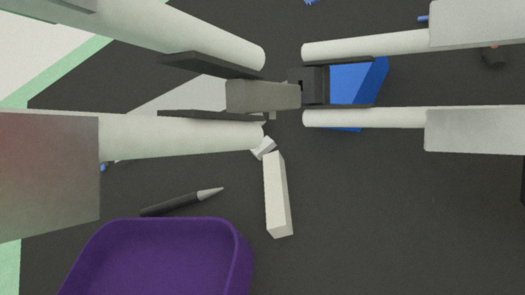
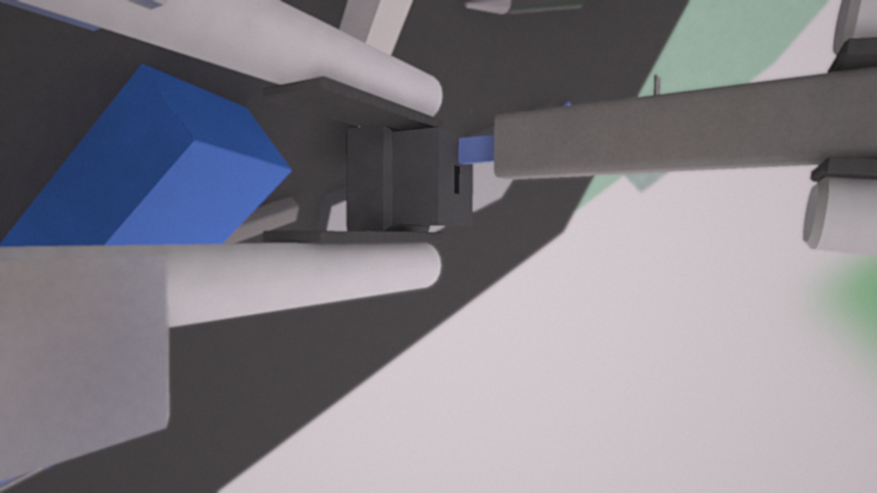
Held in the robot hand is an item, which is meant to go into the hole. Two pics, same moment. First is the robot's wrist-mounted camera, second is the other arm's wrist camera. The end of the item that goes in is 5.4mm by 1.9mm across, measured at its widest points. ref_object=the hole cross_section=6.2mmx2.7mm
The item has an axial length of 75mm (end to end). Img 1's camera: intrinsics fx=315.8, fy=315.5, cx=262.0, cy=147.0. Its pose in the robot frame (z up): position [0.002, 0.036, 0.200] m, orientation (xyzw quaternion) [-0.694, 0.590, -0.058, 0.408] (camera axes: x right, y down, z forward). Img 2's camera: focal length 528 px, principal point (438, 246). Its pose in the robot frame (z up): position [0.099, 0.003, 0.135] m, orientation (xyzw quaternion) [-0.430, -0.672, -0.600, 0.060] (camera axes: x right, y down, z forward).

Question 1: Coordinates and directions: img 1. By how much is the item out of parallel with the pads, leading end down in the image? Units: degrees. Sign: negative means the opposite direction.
-6

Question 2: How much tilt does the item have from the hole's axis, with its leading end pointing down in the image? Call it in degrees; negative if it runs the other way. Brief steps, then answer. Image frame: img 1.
Leading end at (299, 96)
50 mm back along its center line: (263, 97)
If it were straight, that would be at (253, 98)
The difference has a component of 1.7 px up in the image
At about 2.32 px/mm, that's 1.7 / 2.32 = 0.7 mm
Its tail end leans asin(0.7 / 50) = 1° that way, so its leading end points down in the image
So: 1

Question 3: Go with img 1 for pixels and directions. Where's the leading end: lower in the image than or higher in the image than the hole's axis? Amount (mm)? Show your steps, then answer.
Leading end at (299, 96), hole at (300, 85)
Gap along the axis ≈ 0.7 mm
Pushed straight in, it lands at (300, 96)
Its miss has a component of 11.0 px down in the image
Scale that way ≈ 1.77 px/mm
Offset = 11.0 / 1.77 = 6.2 mm
So: 6.2 mm lower

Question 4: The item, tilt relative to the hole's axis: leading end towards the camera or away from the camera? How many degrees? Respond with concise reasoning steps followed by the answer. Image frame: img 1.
If it were straight, the item would be seen about 24° from end-on
It's seen about 18° from end-on
Its tail end leans 24 - 18 = 6° towards the camera, so its leading end points away from the camera
So: 6° away

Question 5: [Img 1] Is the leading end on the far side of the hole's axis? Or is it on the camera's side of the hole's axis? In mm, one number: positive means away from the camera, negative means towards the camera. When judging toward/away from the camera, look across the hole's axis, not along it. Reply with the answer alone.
0.1
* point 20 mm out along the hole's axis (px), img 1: (284, 85)
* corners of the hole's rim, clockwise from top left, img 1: (298, 80), (302, 80), (302, 91), (298, 91)
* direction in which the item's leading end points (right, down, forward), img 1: [0.41, -0.15, 0.90]
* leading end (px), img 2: (460, 151)
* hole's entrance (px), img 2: (456, 179)
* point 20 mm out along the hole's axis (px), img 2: (545, 175)
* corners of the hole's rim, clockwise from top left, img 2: (454, 164), (459, 166), (459, 194), (454, 193)
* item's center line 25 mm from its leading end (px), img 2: (570, 142)
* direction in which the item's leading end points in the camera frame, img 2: [-0.82, -0.03, 0.58]
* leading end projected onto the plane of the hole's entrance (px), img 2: (458, 151)
